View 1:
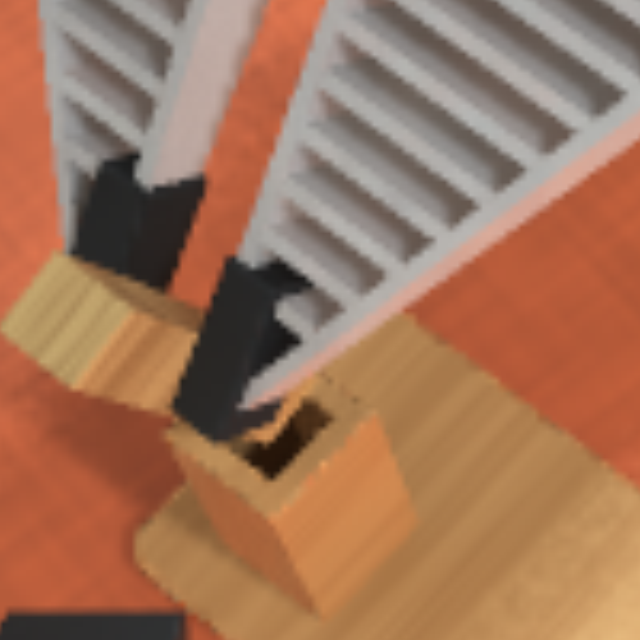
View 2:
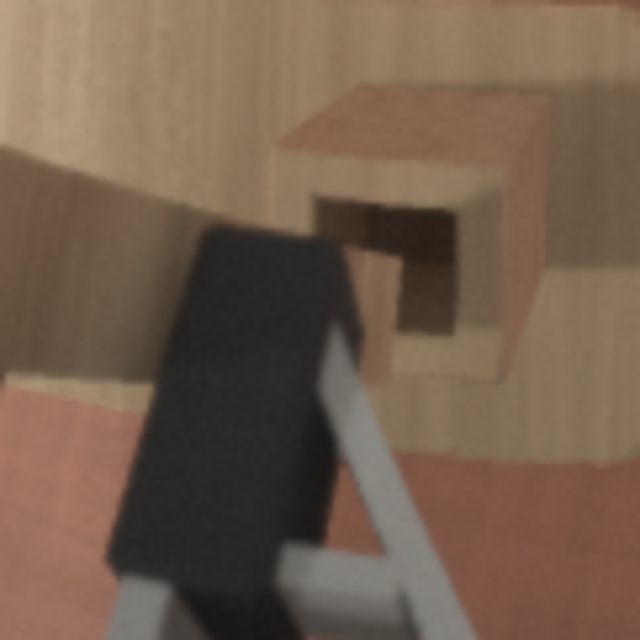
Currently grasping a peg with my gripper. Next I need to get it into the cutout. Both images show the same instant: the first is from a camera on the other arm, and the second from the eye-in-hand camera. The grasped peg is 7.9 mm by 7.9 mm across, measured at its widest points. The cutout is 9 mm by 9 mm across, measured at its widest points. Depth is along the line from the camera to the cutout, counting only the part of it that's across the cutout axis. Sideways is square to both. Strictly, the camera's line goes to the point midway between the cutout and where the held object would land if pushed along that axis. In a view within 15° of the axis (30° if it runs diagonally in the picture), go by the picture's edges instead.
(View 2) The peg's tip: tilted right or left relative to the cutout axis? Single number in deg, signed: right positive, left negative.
+16
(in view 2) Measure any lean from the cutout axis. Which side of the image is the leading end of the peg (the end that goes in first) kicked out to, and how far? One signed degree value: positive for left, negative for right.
-16°
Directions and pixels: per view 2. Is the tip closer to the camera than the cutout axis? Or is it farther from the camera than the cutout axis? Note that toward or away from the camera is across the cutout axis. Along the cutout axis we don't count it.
farther
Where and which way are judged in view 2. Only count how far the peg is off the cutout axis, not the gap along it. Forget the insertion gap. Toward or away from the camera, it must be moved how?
Toward the camera
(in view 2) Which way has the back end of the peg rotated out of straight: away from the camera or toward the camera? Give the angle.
Toward the camera, 12°
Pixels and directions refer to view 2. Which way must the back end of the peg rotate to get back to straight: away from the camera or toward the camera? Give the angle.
Away from the camera, 12°
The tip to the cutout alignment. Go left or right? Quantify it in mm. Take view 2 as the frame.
right, 1.0 mm
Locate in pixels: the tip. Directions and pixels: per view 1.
[262, 387]
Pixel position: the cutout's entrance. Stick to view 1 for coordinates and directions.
[268, 422]
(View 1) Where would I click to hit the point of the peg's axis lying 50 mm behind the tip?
[70, 321]
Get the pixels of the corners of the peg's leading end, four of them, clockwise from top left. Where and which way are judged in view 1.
[256, 330], [318, 379], [269, 444], [207, 395]
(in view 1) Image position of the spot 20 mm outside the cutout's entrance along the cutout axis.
[226, 334]
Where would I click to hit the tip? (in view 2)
[328, 313]
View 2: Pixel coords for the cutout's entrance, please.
[384, 269]
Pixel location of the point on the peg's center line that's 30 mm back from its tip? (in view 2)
[86, 276]
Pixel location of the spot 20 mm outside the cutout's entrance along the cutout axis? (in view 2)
[312, 364]
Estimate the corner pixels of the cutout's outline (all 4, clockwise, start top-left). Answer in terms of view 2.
[314, 198], [457, 211], [454, 338], [312, 324]
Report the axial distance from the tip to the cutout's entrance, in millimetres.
9.6 mm
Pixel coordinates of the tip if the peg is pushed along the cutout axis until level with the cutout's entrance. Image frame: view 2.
[361, 273]
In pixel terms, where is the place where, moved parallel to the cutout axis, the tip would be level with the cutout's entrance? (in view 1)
[281, 428]
